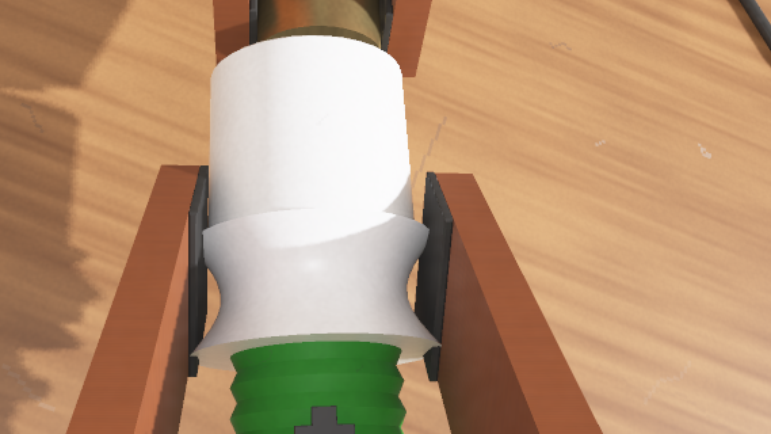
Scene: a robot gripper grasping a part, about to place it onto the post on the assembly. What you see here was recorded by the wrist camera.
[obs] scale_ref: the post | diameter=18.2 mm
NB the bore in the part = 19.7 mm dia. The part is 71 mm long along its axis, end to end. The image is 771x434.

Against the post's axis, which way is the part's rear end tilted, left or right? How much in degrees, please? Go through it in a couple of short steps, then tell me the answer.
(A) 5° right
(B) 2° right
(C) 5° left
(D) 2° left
Leading end at (306, 79)
30 mm back along its center line: (313, 289)
If it were straight, that would be at (304, 289)
The difference has a component of 8.8 px right
At about 7.75 px/mm, that's 8.8 / 7.75 = 1.1 mm
Its rear end leans asin(1.1 / 30) = 2° that way, so its leading end points left
Answer: B
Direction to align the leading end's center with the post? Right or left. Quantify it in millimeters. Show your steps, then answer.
Leading end at (306, 79), post at (318, 56)
Gap along the axis ≈ 3.9 mm
Pushed straight on, it lands at (306, 55)
Its miss has a component of 12.5 px left
Scale that way ≈ 6.84 px/mm
Offset = 12.5 / 6.84 = 1.8 mm
Answer: Right, 1.8 mm
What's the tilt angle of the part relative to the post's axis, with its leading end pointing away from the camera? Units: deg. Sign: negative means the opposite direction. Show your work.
Leading end at (306, 79)
30 mm back along its center line: (313, 289)
If it were straight, that would be at (304, 289)
The difference has a component of 0.2 px away from the camera
At about 1.72 px/mm, that's 0.2 / 1.72 = 0.1 mm
Its rear end leans asin(0.1 / 30) = 0° that way
Answer: 0
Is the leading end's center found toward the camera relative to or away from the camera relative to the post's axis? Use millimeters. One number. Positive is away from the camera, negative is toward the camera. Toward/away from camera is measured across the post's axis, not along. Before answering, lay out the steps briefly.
Leading end at (306, 79), post at (318, 56)
Gap along the axis ≈ 3.9 mm
Pushed straight on, it lands at (306, 55)
Its miss has a component of 0.6 px toward the camera
Scale that way ≈ 3.15 px/mm
Offset = 0.6 / 3.15 = 0.2 mm
Answer: -0.2
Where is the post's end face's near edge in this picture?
(319, 25)
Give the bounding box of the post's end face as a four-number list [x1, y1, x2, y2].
[257, 25, 381, 83]
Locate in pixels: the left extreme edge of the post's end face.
(256, 56)
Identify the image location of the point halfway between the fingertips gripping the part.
(314, 243)
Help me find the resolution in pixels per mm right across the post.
6.8
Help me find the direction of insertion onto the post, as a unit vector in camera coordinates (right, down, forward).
[0.00, -0.90, 0.45]
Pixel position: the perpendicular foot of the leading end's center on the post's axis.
(318, 80)
